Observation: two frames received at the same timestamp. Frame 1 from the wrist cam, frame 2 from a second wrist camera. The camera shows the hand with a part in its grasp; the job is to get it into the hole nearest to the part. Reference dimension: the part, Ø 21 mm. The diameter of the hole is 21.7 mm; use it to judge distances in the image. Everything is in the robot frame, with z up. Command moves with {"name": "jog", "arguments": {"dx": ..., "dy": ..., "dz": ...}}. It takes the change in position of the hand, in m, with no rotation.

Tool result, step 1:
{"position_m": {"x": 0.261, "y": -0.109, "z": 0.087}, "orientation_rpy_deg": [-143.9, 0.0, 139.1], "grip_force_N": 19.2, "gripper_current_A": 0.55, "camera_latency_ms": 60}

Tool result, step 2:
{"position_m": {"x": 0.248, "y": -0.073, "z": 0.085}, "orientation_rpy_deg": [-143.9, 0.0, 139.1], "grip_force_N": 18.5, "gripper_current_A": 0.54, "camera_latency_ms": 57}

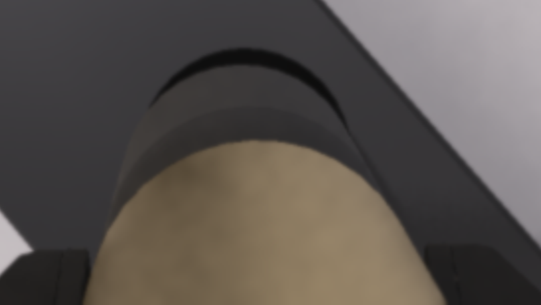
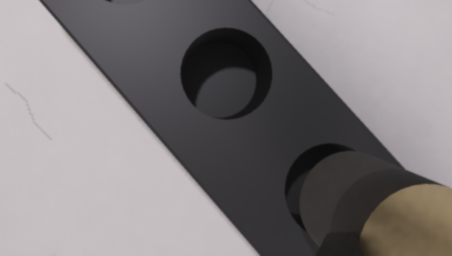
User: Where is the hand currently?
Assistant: {"x": 0.248, "y": -0.073, "z": 0.085}
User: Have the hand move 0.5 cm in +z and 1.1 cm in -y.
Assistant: {"name": "jog", "arguments": {"dx": 0.000, "dy": -0.011, "dz": 0.005}}
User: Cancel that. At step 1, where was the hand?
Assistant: {"x": 0.261, "y": -0.109, "z": 0.087}
